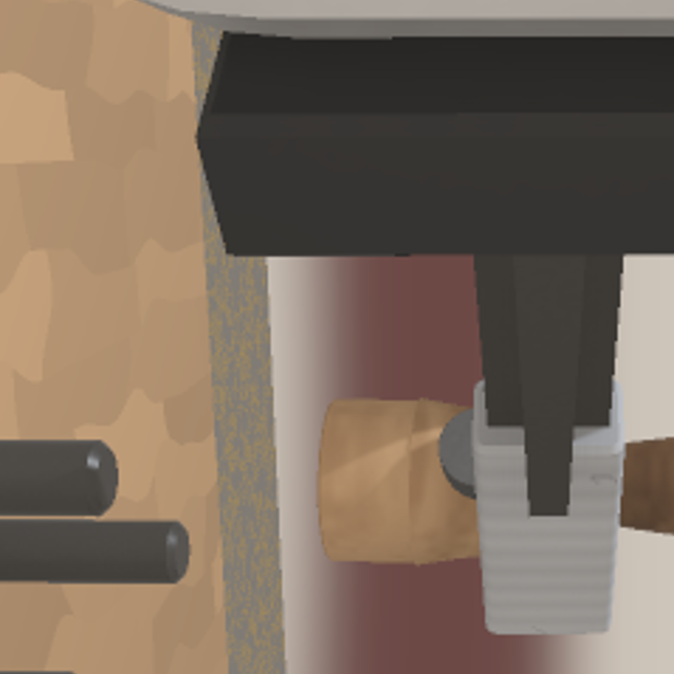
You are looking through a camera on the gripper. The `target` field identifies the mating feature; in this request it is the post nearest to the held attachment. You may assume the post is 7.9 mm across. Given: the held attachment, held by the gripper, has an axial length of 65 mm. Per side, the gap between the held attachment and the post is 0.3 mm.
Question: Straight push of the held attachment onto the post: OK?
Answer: Yes. It's lined up and straight, so guide it straight on.

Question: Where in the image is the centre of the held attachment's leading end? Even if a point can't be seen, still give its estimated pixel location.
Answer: (332, 480)

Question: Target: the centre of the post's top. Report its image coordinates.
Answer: (108, 478)

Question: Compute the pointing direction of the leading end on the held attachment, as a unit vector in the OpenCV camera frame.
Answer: [-1.00, -0.02, 0.01]

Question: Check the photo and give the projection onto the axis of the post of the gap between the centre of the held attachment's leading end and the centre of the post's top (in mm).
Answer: 23.1

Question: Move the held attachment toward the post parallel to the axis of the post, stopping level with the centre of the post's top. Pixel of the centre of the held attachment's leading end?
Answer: (108, 478)
